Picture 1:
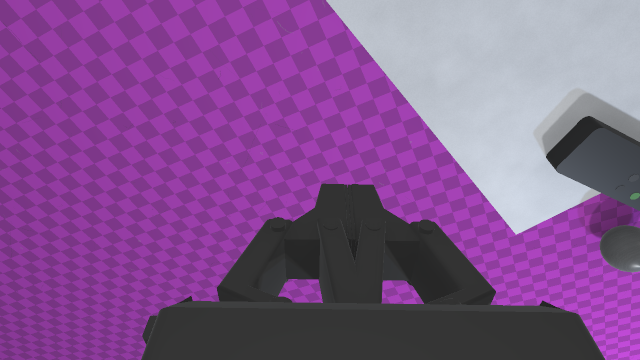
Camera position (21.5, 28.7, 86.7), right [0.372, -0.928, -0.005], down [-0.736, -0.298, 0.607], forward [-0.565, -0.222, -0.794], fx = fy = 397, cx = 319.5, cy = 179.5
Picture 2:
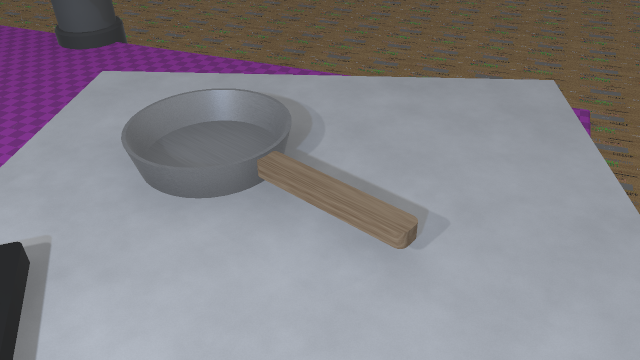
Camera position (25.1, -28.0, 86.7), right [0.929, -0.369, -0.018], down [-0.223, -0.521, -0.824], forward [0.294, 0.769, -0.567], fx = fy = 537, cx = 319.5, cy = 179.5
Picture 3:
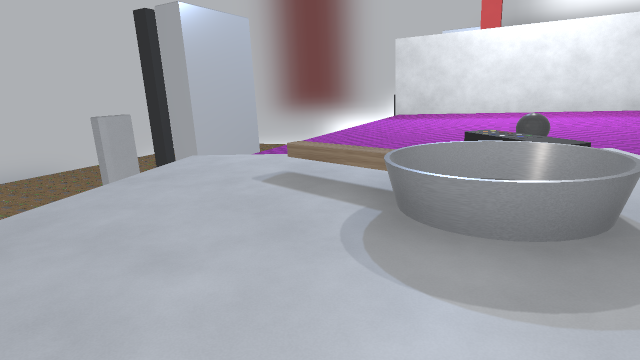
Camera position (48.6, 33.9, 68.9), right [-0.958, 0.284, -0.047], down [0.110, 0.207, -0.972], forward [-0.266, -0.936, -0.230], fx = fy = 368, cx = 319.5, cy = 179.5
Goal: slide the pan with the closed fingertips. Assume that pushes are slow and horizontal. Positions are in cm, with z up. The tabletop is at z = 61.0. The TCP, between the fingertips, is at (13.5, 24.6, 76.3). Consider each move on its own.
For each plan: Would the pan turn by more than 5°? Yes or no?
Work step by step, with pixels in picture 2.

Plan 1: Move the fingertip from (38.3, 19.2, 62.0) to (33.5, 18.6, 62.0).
Center of mass: (220, 150)
Path: (274, 108) to (228, 120)
Looking along the push, its line passes 5.1 cm right of the center of mass.
Pushing on the right turns it counterclockwise.
Answer: Yes

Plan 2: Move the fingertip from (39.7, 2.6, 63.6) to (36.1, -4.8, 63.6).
Center of mass: (220, 150)
Path: (356, 177) to (353, 250)
Looking along the push, its line passes 12.1 cm left of the center of mass.
Pushing on the left turns it clockwise.
Answer: Yes

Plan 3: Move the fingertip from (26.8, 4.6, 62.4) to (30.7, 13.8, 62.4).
Center of mass: (220, 150)
Path: (183, 216) to (209, 146)
Looking along the push, its line passes 1.0 cm left of the center of mass.
Pushing on the left turns it clockwise.
Answer: Yes

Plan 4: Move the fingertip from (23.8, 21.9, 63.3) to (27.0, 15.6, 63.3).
Center of mass: (220, 150)
Path: (119, 112) to (162, 136)
Looking along the push, its line passes 3.0 cm right of the center of mass.
Pushing on the right turns it counterclockwise.
Answer: Yes
